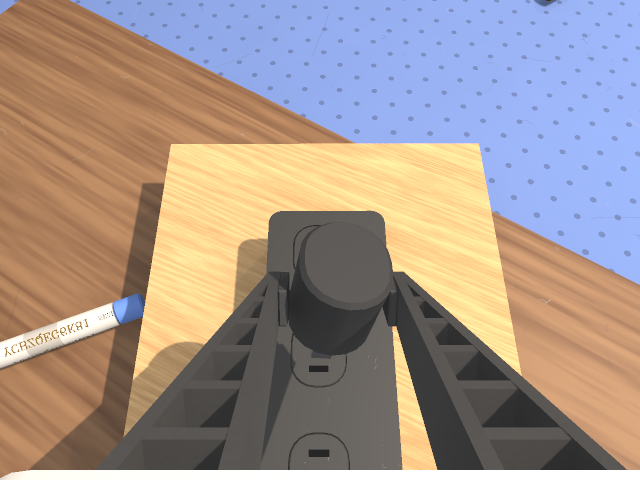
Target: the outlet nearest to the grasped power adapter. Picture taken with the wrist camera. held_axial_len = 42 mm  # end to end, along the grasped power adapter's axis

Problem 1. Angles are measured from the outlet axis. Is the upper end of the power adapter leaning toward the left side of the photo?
No
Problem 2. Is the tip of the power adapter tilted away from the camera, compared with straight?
No
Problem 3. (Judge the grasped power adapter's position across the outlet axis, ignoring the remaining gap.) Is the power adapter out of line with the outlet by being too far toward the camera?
Yes
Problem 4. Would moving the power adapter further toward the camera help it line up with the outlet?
No
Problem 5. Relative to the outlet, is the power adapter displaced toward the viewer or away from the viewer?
Toward the viewer
